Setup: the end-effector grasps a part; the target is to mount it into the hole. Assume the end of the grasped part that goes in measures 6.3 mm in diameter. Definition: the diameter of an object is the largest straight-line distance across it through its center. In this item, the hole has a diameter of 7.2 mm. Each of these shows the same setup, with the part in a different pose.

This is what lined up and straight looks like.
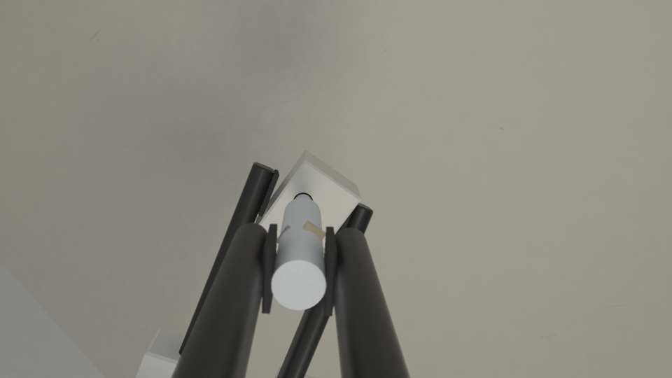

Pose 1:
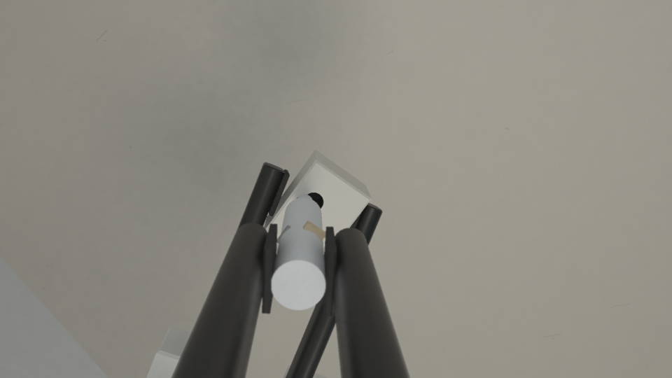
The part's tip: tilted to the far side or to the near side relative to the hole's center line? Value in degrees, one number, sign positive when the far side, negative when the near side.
0.0
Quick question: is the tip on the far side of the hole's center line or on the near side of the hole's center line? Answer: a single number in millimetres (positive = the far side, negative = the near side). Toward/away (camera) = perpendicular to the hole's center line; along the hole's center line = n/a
-0.2

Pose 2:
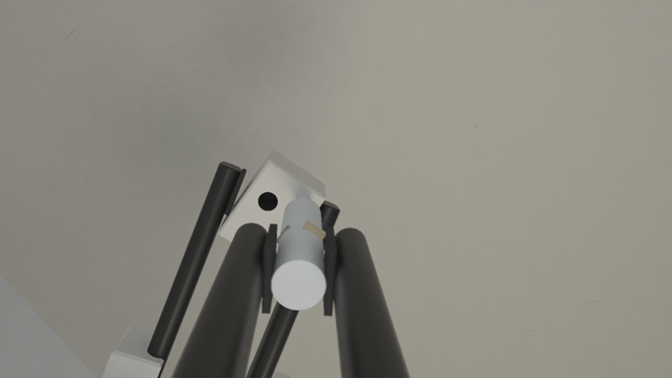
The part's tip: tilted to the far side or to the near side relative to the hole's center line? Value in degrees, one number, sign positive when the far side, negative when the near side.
0.4
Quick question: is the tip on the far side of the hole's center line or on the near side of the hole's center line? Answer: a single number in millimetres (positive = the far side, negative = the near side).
-2.1

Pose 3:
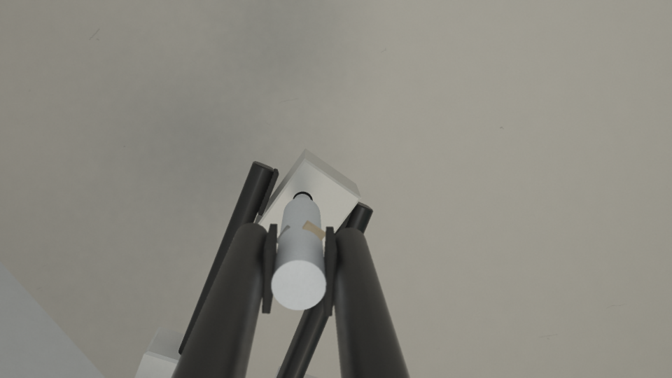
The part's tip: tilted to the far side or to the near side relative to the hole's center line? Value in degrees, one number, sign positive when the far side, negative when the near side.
-0.1
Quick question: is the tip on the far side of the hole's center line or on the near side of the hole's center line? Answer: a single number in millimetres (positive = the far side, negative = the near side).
0.4

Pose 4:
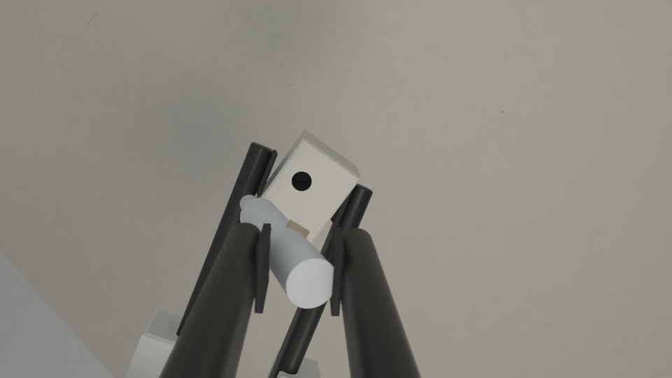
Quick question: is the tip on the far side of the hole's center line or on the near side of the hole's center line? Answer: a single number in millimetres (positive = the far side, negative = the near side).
11.8

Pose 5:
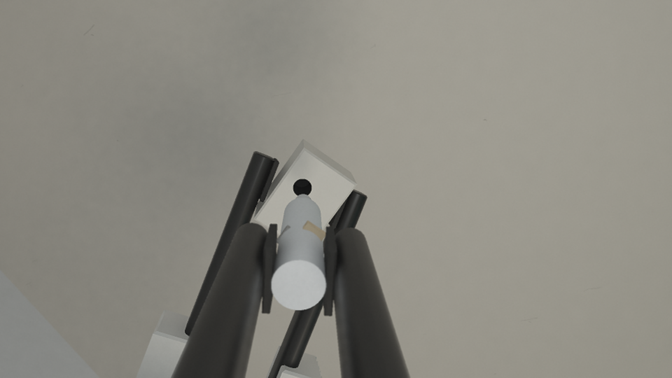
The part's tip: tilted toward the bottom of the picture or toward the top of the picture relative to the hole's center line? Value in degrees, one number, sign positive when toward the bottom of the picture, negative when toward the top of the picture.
0.5
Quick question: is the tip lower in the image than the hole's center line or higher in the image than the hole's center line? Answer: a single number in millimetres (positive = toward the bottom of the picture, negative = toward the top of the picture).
2.1

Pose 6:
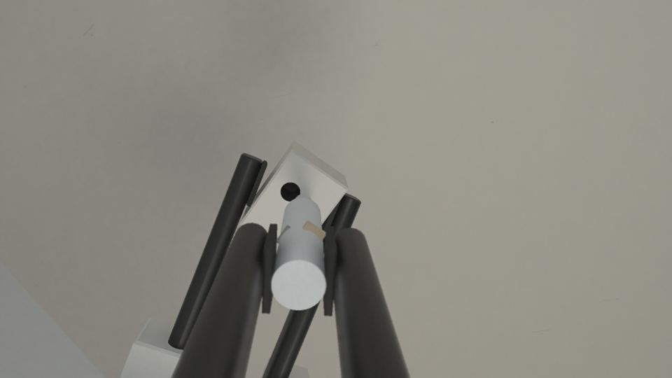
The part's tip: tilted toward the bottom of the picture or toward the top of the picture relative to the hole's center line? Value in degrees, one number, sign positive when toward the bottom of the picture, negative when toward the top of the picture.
0.0
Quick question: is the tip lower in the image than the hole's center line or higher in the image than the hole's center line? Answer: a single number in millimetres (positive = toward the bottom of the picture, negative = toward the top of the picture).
3.2

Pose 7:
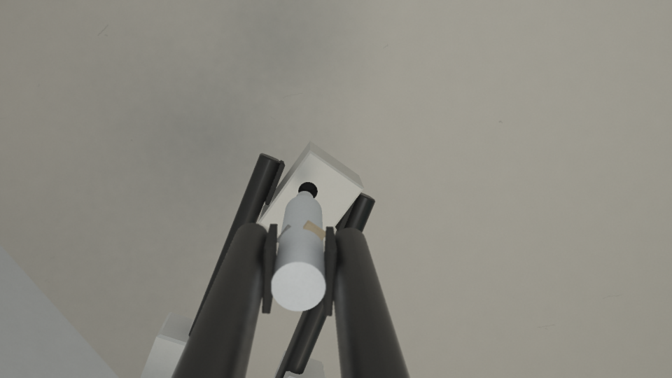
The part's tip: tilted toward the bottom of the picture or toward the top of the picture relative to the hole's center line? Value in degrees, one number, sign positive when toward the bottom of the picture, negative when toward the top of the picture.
-0.8
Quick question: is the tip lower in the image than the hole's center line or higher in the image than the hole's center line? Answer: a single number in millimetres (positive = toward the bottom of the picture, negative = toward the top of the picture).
0.7
